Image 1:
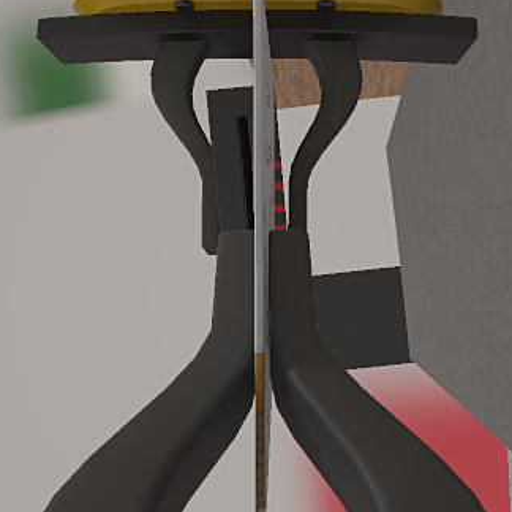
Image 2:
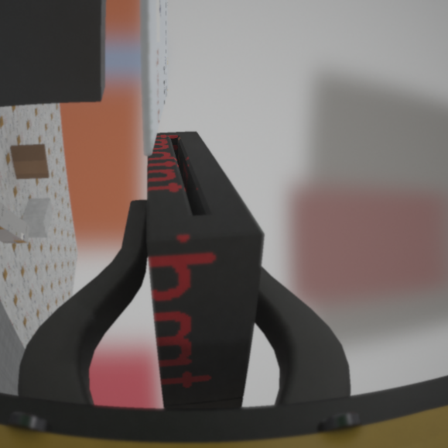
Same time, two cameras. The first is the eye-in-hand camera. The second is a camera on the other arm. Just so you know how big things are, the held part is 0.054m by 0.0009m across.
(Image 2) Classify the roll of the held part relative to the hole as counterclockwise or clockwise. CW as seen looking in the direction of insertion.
Clockwise
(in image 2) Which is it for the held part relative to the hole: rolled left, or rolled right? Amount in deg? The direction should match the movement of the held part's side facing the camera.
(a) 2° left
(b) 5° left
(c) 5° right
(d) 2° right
b
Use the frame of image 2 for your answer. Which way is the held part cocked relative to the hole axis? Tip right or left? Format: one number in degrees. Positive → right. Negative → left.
-1
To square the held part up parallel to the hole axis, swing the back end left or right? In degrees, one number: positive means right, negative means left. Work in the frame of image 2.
-1
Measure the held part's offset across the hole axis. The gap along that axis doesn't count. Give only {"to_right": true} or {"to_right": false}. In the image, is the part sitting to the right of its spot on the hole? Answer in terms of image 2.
{"to_right": false}
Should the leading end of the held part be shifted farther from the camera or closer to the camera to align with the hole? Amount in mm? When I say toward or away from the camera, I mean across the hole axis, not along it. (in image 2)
6.0 mm farther
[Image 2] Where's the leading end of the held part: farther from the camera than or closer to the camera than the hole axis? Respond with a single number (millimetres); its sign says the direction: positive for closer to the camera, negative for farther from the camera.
6.0
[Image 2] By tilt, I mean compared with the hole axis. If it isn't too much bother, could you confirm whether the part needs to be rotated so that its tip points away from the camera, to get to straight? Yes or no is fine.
No
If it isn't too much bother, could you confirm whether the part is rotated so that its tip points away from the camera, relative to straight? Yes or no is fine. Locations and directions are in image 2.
Yes
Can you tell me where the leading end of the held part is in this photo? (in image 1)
[272, 218]
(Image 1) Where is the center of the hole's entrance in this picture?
[254, 237]
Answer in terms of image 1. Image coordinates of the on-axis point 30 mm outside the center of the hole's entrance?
[252, 264]
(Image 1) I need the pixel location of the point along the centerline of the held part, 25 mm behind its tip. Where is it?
[270, 229]
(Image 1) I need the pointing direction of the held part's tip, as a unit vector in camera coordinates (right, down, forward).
[0.03, -0.19, 0.98]
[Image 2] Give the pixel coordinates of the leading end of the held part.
[160, 112]
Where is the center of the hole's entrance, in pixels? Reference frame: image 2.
[182, 161]
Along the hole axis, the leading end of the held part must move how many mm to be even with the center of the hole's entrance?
11.8 mm
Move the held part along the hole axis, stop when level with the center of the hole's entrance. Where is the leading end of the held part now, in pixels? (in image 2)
[162, 170]
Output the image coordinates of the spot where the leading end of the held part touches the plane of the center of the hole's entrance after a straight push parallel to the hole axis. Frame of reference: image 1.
[271, 211]
